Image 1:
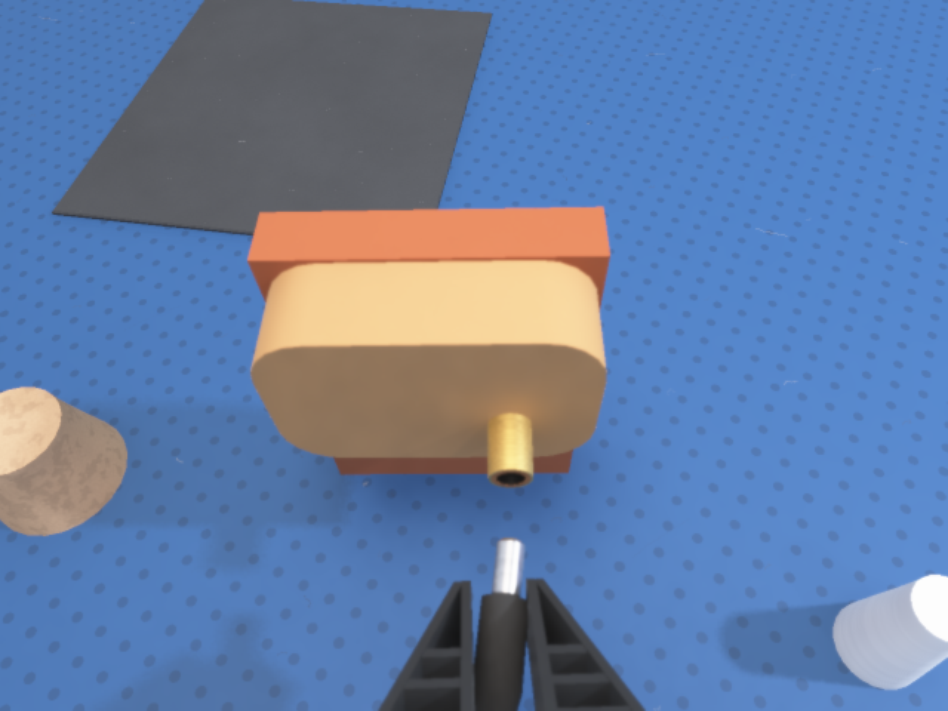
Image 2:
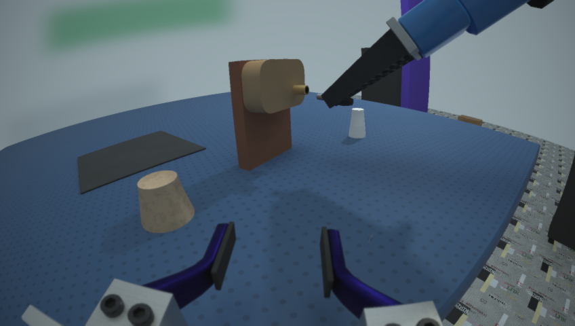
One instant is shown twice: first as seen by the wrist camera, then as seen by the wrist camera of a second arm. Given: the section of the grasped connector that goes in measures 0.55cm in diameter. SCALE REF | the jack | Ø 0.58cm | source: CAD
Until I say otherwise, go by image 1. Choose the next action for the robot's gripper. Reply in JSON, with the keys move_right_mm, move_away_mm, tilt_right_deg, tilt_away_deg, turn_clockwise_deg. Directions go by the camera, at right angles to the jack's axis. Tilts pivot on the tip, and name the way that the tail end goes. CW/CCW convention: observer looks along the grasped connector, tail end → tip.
{"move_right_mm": 0.2, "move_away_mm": -5.1, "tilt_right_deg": 7, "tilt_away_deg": -3, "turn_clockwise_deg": 0}
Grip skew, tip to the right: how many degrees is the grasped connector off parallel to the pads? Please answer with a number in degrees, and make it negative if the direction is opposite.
+9
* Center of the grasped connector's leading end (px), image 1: (511, 540)
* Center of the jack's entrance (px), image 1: (510, 478)
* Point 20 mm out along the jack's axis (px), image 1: (513, 582)
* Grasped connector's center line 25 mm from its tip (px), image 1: (497, 683)
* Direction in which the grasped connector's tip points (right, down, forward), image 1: [0.12, -0.85, 0.51]
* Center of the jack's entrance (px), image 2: (306, 90)
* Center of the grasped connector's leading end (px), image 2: (317, 96)
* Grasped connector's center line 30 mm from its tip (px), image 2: (348, 101)
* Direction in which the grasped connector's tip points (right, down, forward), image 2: [-0.77, -0.26, 0.58]
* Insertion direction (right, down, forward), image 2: [-0.84, -0.17, 0.52]
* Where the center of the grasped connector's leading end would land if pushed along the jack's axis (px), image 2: (307, 95)
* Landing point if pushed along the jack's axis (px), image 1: (510, 489)
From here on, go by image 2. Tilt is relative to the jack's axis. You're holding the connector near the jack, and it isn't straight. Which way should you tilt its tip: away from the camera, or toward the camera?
toward
